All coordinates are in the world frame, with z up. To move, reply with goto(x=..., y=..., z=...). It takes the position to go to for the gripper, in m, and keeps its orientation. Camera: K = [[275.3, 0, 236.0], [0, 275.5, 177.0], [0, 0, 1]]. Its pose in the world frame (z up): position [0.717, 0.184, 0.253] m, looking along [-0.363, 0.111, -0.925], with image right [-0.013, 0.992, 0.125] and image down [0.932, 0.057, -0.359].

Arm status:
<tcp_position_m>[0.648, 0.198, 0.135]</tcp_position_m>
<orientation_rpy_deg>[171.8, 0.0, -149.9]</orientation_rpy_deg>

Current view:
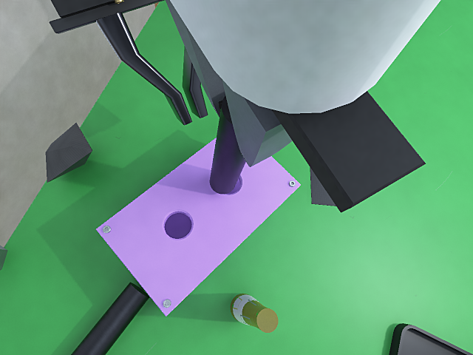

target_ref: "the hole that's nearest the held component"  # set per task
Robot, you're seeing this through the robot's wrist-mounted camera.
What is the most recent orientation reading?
[171.8, 0.0, -149.9]

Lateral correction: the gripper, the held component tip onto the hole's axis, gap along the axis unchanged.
goto(x=0.645, y=0.203, z=0.135)
